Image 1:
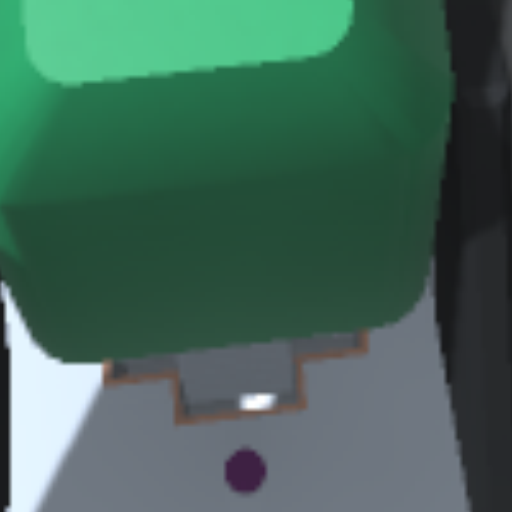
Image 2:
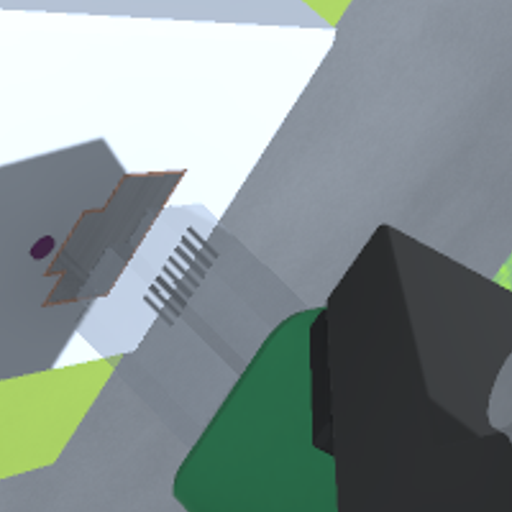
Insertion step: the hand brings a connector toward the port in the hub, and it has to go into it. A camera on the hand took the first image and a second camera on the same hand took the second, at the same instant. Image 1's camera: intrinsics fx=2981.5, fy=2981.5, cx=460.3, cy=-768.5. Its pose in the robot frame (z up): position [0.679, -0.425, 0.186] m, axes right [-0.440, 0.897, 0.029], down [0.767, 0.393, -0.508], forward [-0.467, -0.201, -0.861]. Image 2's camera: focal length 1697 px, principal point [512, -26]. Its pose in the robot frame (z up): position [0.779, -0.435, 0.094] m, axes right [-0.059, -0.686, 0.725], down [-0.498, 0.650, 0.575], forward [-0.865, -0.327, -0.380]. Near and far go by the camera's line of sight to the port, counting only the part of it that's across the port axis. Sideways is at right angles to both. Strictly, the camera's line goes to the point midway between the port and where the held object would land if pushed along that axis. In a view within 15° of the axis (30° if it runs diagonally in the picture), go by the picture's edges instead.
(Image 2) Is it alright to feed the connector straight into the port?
Yes. It's lined up and straight, so push it straight in.
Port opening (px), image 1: [230, 285]
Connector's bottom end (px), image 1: [230, 279]
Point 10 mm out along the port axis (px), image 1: [222, 242]
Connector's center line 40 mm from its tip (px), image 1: [198, 56]
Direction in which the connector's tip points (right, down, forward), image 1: [-0.04, 0.51, 0.86]
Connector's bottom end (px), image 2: [136, 262]
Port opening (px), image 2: [115, 236]
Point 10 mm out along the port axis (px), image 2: [198, 319]
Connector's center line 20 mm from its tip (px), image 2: [309, 437]
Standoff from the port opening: 3 mm
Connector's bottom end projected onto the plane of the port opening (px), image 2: [112, 238]
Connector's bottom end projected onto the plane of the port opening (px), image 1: [233, 291]
